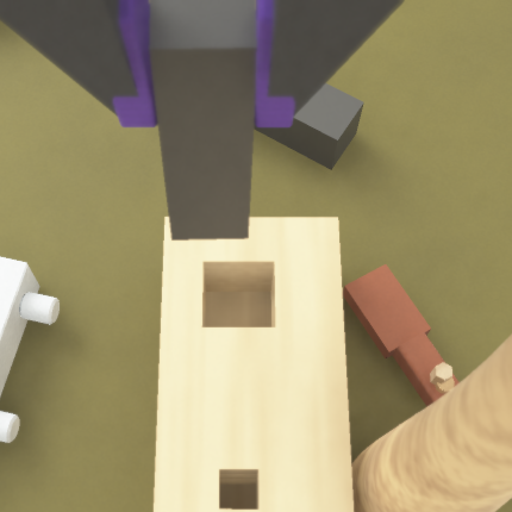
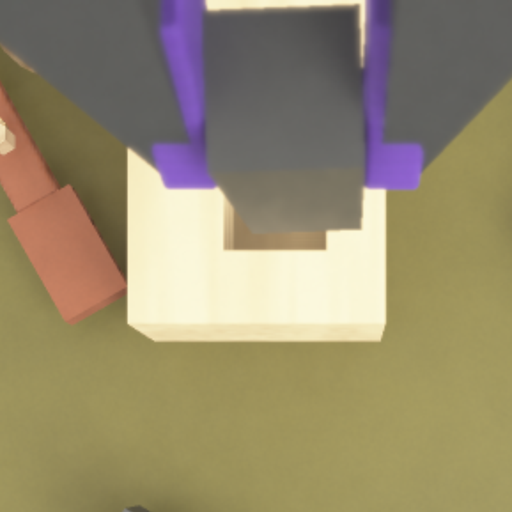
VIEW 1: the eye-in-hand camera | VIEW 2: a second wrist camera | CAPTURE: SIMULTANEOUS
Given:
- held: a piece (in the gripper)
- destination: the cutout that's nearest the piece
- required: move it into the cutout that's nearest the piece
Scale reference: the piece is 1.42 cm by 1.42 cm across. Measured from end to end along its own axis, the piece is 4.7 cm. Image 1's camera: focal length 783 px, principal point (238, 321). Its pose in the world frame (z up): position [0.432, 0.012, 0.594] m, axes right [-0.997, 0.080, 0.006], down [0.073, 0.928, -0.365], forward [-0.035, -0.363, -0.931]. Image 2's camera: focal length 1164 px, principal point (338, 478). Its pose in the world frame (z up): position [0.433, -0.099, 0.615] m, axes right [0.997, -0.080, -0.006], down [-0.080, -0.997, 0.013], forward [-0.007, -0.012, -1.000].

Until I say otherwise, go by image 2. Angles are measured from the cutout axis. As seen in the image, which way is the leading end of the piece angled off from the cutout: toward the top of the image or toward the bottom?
top
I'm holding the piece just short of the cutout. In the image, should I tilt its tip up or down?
Down
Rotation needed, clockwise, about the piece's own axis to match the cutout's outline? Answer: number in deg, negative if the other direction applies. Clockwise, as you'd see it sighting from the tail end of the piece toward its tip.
2
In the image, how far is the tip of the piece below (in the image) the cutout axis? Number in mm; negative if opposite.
4
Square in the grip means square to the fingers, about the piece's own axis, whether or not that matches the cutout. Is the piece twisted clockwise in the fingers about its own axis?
no
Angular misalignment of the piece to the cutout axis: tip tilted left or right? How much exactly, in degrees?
1° right
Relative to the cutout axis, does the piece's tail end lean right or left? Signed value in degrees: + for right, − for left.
-1
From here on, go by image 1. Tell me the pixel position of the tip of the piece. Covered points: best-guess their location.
(209, 207)
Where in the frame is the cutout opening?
(238, 293)
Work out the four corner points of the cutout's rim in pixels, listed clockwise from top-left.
(203, 261), (274, 261), (275, 327), (202, 327)
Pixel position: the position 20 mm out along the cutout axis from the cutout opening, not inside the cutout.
(239, 253)
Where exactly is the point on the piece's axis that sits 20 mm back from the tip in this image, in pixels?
(207, 138)
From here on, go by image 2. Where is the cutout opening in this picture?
(275, 198)
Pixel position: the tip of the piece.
(305, 176)
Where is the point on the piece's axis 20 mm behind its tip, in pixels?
(297, 146)
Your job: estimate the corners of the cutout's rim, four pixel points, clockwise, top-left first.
(223, 146), (327, 146), (327, 250), (223, 250)
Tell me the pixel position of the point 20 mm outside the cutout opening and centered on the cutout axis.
(266, 166)
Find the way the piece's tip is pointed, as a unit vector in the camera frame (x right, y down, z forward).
[0.01, -0.09, 1.00]
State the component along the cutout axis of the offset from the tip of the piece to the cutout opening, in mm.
31
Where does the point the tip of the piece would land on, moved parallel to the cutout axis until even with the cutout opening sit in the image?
(312, 225)
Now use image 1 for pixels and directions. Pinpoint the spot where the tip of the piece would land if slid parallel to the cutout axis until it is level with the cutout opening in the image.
(213, 276)
